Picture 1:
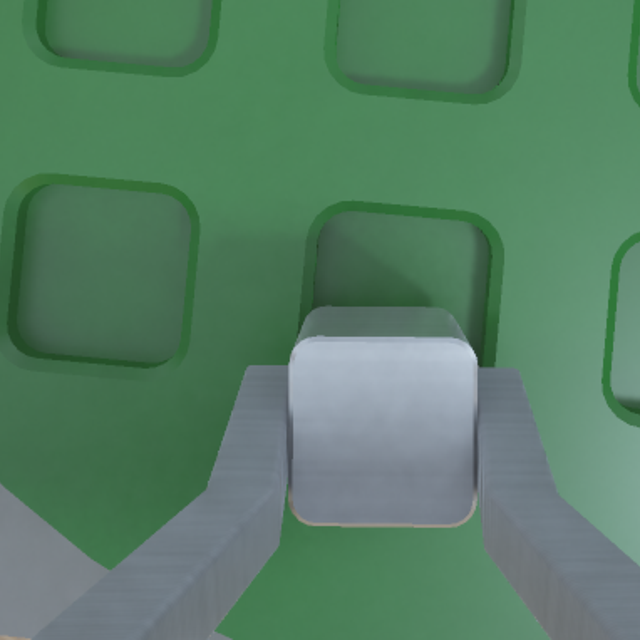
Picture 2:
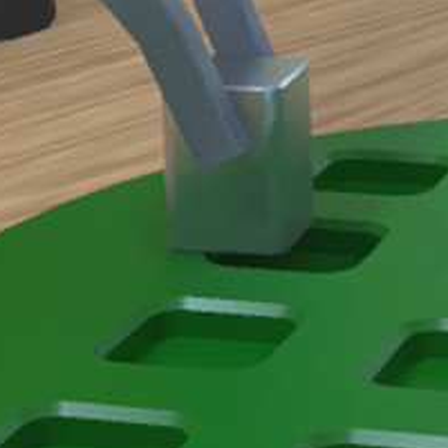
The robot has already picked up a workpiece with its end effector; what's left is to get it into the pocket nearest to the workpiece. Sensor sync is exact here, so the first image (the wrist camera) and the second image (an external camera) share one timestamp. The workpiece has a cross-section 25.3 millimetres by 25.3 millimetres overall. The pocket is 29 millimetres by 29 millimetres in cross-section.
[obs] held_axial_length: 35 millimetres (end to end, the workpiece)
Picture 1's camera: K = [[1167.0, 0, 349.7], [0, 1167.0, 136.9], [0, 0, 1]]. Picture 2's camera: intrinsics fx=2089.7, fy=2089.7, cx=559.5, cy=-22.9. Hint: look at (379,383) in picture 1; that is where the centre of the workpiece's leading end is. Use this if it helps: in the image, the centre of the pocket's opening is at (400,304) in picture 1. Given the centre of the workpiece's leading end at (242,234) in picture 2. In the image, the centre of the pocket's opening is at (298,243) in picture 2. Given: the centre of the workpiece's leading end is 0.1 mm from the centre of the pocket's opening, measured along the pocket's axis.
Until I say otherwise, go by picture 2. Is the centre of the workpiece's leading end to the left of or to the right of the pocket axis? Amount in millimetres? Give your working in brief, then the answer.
Leading end at (242,234), pocket at (298,243)
Gap along the axis ≈ 0.1 mm
Pushed straight in, it lands at (242,235)
Its miss has a component of 56.0 px left
Scale that way ≈ 4.93 px/mm
Offset = 56.0 / 4.93 = 11.4 mm
So: left, 11.4 mm
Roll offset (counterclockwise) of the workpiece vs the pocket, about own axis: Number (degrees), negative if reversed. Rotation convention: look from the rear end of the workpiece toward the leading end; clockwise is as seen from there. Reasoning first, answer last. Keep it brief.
Across its leading end, its midline runs from (186,232) to (299,237)
Matched to the pocket, that would run from (188,230) to (297,238)
So it's rolled about 5° counterclockwise
So: 5
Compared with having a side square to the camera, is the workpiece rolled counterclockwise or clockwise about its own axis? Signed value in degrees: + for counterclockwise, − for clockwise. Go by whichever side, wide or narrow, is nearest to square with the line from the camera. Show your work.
Across its leading end, its midline runs from (186,232) to (299,237)
Square to the camera, that would run from (183,238) to (301,231)
So it's rolled about 18° clockwise
So: -18
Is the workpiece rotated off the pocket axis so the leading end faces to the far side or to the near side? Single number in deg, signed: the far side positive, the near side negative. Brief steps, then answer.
If it were straight, the workpiece would be seen about 71° from end-on
It's seen about 71° from end-on
Its rear end leans 71 - 71 = 0°
So: 0
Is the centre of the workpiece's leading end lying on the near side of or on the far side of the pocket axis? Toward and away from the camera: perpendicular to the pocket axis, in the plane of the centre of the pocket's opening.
far side
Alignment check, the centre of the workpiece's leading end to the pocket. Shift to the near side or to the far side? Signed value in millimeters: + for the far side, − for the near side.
-6.9
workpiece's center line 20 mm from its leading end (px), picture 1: (381,409)
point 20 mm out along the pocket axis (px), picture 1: (404,321)
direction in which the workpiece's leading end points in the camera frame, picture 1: [0.01, 0.02, 1.00]
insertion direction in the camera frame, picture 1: [0.01, 0.02, 1.00]
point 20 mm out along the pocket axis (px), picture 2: (295,148)
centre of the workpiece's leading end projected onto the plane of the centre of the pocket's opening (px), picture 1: (379,383)
